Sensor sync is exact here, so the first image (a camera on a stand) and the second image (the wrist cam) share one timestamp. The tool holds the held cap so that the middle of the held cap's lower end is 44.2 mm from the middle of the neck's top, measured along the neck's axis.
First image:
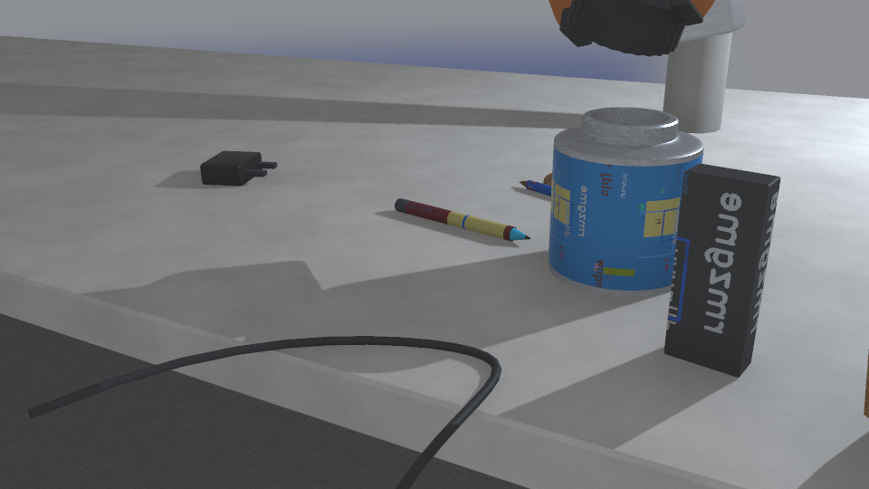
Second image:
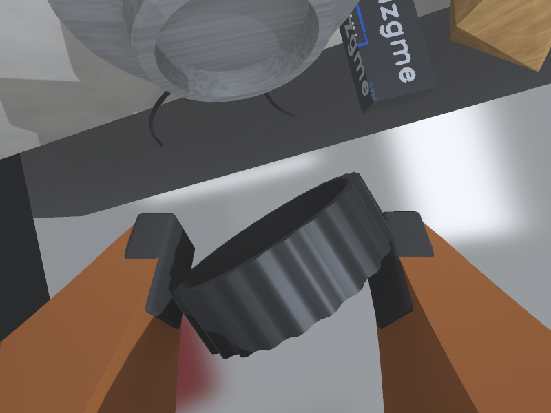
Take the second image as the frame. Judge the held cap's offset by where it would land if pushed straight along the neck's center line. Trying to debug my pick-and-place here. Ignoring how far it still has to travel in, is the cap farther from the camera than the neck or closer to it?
Farther
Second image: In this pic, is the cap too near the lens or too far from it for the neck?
Too far
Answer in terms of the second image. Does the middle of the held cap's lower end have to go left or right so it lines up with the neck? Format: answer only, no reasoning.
Right
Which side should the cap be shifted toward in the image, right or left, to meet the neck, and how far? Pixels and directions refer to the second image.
Right, 4.8 mm
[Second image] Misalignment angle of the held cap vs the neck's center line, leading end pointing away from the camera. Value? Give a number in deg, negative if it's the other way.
-7
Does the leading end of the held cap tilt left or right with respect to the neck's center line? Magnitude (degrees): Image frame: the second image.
18 degrees left
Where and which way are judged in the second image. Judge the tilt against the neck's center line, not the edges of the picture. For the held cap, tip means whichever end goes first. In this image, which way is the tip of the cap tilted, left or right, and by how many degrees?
Left, 18 degrees
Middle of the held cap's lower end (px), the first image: (621, 30)
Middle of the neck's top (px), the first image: (629, 116)
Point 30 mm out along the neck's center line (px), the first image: (634, 58)
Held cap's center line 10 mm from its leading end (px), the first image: (628, 11)
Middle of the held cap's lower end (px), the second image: (264, 227)
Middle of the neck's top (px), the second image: (240, 55)
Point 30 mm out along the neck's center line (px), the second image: (268, 168)
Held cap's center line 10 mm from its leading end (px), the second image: (284, 257)
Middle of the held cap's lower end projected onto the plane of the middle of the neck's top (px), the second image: (226, 74)
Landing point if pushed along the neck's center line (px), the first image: (615, 117)
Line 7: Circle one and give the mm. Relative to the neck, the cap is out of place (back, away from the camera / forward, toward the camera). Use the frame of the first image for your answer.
Forward, toward the camera, 4.3 mm
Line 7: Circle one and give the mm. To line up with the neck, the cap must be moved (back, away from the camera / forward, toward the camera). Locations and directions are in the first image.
Back, away from the camera, 4.3 mm
